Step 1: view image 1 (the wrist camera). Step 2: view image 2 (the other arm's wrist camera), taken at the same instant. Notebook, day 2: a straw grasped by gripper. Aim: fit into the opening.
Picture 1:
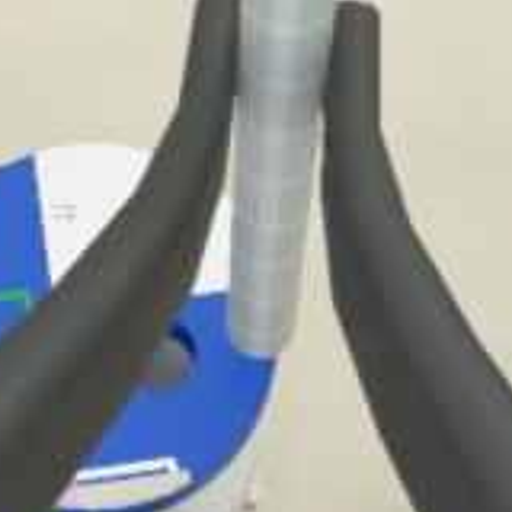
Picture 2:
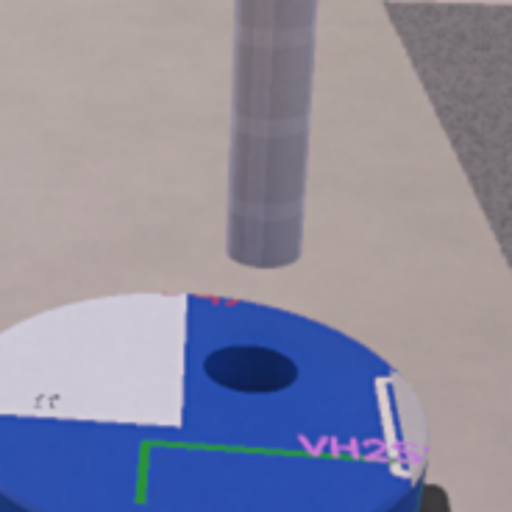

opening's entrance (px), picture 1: (157, 354)
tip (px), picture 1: (260, 325)
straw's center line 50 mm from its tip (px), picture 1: (280, 87)
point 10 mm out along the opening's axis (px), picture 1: (158, 321)
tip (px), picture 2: (263, 250)
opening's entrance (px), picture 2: (250, 368)
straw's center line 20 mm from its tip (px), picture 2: (273, 54)
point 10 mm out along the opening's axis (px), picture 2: (259, 272)
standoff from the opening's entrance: 6.9 mm
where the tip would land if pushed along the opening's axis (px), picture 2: (257, 312)
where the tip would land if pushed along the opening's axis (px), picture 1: (256, 348)
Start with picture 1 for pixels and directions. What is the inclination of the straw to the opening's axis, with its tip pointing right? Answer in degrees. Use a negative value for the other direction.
2
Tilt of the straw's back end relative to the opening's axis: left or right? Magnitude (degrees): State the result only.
left, 2°
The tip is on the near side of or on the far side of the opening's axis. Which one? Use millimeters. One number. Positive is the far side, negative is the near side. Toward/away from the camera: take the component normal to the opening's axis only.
2.2
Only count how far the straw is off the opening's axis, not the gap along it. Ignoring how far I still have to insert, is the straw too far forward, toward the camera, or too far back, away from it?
It's too far back.
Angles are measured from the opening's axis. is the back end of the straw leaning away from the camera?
yes
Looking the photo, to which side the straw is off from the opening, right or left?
Right
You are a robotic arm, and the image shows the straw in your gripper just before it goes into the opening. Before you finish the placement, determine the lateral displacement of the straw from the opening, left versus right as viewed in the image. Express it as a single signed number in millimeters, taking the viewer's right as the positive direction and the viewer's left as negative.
+10.9 mm
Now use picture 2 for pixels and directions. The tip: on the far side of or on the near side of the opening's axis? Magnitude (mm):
far side, 11.1 mm
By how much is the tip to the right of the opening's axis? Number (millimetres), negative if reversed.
0.2
